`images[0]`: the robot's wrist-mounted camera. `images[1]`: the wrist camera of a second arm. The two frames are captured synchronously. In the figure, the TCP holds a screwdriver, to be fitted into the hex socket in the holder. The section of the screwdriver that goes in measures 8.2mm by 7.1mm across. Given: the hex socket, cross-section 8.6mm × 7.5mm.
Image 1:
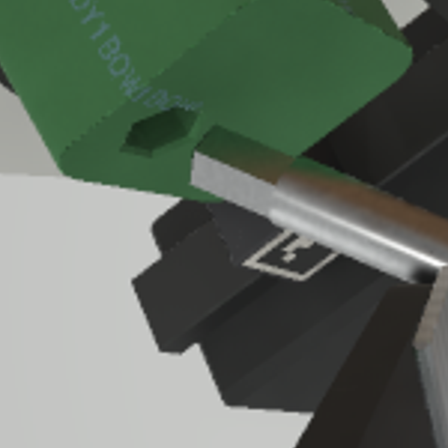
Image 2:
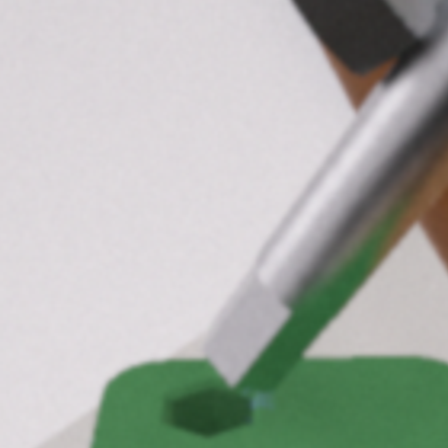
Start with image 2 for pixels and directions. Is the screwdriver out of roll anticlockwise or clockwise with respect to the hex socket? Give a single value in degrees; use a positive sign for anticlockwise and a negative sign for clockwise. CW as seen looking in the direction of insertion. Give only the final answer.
-8
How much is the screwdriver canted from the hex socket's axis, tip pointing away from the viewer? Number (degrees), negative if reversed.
16
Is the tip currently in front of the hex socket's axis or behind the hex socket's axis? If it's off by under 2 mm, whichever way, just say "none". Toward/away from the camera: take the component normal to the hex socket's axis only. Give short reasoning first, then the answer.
Image 2: tip at (239, 360), hex socket at (210, 406)
Image 1: tip at (207, 155), hex socket at (164, 132)
Let g be the gap along the axis, d the offset away from image 2's camera, and s the offset to the right in image 2
s ≈ 2.8 mm
In image 2 it looks 3.8 mm out along the axis: 0.84 g + 0.54 d - 0.01 s = 3.8
In image 1 it looks 4.0 mm out along the axis: 0.88 g - 0.4 d - 0.26 s = 4.0
Solving: g = 5.0 mm, d = -0.7 mm
=> none
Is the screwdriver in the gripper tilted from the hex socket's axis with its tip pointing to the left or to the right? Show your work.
Tip at (239, 360)
20 mm back along its center line: (371, 190)
If it were straight, that would be at (227, 124)
The difference has a component of 138.5 px to the right
At about 13.43 px/mm, that's 138.5 / 13.43 = 10.3 mm
Its tail end leans asin(10.3 / 20) = 31° that way, so its tip points to the left
=> left
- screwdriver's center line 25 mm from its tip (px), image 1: (414, 244)
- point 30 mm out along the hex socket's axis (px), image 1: (295, 358)
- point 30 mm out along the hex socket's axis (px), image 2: (185, 51)
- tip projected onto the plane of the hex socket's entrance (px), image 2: (241, 409)
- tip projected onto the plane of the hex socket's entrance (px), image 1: (186, 118)
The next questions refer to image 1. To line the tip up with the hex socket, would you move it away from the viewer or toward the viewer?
away
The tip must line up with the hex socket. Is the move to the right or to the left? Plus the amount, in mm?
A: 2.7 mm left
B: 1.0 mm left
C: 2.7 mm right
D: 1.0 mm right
A
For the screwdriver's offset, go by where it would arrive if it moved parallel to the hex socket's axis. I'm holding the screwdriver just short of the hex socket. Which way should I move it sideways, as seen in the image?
Left.
